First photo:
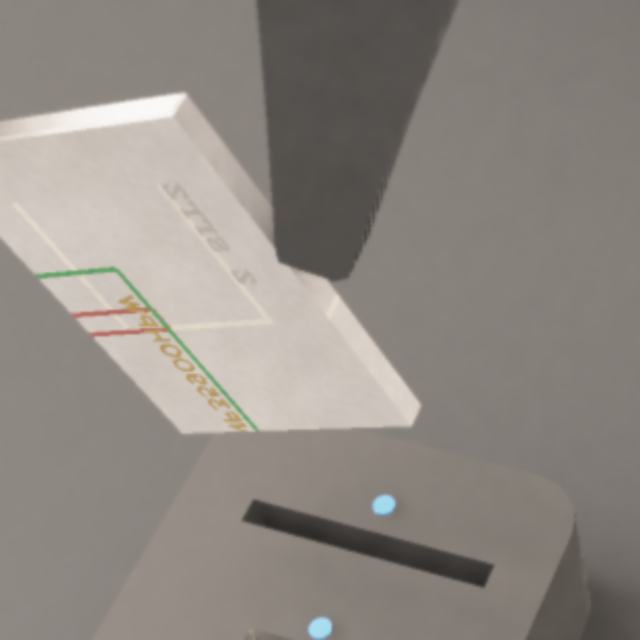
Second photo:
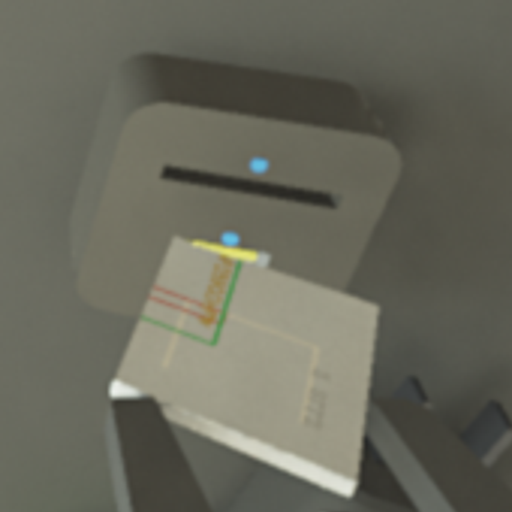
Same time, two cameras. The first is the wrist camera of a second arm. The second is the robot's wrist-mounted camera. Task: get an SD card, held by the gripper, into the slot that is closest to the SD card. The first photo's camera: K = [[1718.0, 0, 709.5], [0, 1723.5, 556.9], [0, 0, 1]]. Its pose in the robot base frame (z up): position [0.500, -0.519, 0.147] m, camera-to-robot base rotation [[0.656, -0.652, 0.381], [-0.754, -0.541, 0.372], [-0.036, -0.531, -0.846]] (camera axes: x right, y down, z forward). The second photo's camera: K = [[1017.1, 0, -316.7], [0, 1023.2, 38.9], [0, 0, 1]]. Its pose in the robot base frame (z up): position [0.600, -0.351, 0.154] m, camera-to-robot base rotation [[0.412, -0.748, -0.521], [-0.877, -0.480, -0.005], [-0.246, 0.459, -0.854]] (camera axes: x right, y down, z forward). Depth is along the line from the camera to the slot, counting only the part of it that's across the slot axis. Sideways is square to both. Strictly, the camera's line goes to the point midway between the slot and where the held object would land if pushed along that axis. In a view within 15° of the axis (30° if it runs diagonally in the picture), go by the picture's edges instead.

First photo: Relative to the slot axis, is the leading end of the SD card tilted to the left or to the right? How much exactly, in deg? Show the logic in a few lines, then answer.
Leading end at (298, 421)
30 mm back along its center line: (65, 144)
If it were straight, that would be at (192, 154)
The difference has a component of 118.1 px to the left
At about 15.02 px/mm, that's 118.1 / 15.02 = 7.9 mm
Its rear end leans asin(7.9 / 30) = 15° that way, so its leading end points to the right
So: 15 deg right
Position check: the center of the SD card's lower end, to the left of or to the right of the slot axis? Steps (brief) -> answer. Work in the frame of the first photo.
Leading end at (298, 421), slot at (366, 542)
Gap along the axis ≈ 19.1 mm
Pushed straight in, it lands at (348, 546)
Its miss has a component of 17.9 px to the left
Scale that way ≈ 11.11 px/mm
Offset = 17.9 / 11.11 = 1.6 mm
So: Left
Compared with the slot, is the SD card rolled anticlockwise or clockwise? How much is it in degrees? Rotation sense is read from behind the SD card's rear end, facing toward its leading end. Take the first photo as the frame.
3 deg anticlockwise
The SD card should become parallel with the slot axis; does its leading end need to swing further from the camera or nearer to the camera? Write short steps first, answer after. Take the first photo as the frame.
If it were straight, the SD card would be seen about 40° from end-on
It's seen about 55° from end-on
Its rear end leans 55 - 40 = 15° further from the camera, so its leading end points nearer to the camera
So: Further
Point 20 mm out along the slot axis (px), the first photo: (316, 410)
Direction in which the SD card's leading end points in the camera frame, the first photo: [0.37, 0.58, 0.73]
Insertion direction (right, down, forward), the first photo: [0.04, 0.53, 0.85]
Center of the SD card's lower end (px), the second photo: (269, 275)
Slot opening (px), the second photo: (249, 186)
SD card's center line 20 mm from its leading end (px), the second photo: (244, 368)
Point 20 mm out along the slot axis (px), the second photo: (284, 276)
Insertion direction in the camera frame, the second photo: [0.25, -0.46, 0.85]
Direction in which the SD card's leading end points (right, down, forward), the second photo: [0.57, -0.38, 0.73]
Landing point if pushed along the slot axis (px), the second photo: (238, 190)
